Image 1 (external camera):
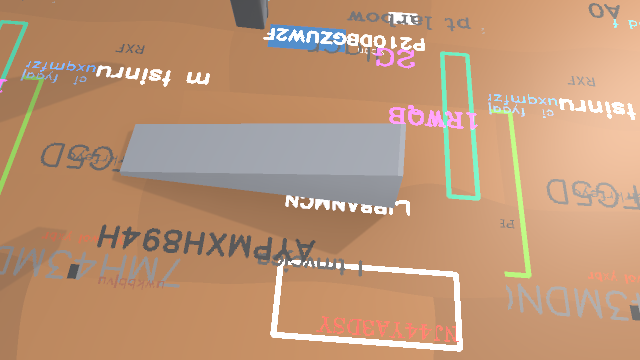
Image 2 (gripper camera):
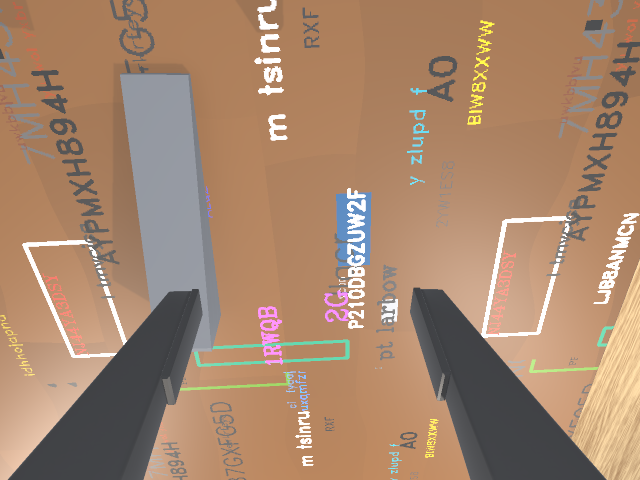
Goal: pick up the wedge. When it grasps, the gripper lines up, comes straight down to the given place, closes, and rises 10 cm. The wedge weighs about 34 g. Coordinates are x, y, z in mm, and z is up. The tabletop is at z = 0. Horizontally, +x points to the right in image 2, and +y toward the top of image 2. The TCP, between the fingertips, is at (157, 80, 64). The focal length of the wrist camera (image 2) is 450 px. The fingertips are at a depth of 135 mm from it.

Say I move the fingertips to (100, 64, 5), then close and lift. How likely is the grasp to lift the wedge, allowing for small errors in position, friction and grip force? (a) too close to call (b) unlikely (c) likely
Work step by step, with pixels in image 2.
Open fingertips: (100, 244) and (249, 243)
Their height above the table: 5 mm
Way in: clear.
The fingers overlap it by 13 mm from their tips.
Width at the pads: 23 mm
Once gripped, the pads press on it head-on.
Weight: about 34 g
Center of mass: (179, 252), 2 mm horizontally from the middle of where it's gripped
The pads can hold that.
Answer: c

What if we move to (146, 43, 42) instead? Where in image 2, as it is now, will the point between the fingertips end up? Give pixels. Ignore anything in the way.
(279, 339)

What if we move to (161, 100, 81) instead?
(323, 277)

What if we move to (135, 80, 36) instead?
(245, 250)

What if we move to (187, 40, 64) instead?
(395, 389)

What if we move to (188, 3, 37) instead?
(381, 397)

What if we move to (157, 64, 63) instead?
(307, 337)

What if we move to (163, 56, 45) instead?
(323, 318)

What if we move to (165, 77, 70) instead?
(335, 319)
